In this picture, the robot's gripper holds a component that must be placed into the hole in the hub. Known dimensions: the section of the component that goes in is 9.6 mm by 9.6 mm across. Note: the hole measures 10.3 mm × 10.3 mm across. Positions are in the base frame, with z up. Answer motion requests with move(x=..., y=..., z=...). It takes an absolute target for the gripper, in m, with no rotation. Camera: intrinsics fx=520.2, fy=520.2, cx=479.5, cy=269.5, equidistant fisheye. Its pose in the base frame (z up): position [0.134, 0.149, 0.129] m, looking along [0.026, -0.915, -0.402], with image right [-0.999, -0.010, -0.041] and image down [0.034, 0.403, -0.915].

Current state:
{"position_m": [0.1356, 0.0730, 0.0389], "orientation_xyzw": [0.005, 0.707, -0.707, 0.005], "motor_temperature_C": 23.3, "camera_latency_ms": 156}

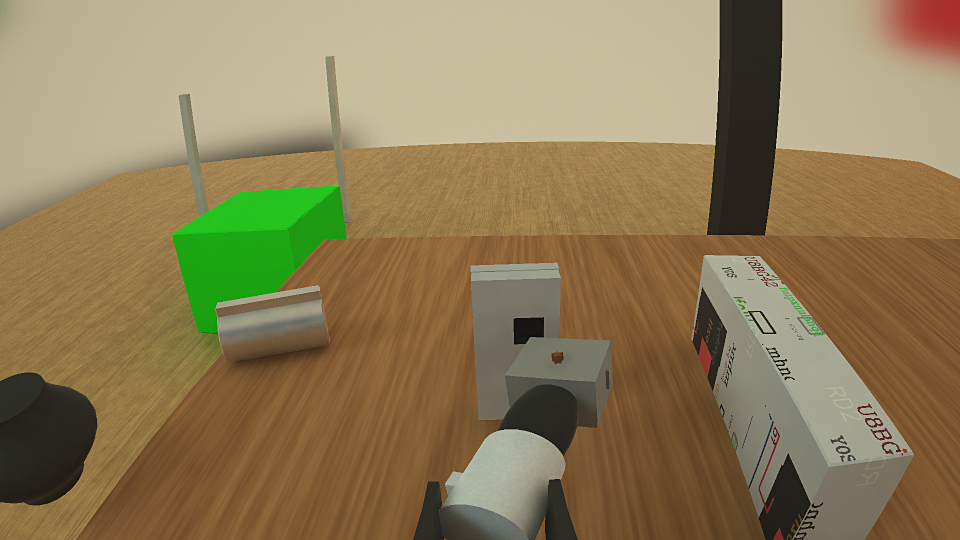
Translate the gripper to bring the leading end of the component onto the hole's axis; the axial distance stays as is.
move(x=0.1497, y=0.0730, z=0.0399)
